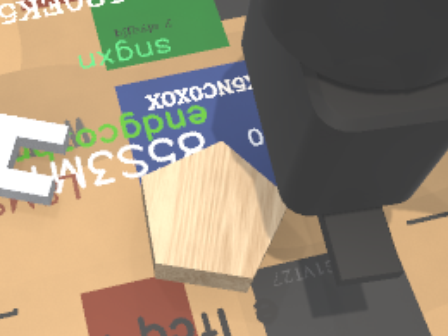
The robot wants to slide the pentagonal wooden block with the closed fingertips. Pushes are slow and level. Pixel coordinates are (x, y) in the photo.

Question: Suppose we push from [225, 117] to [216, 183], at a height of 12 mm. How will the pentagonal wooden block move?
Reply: It slides along with almost no turn.
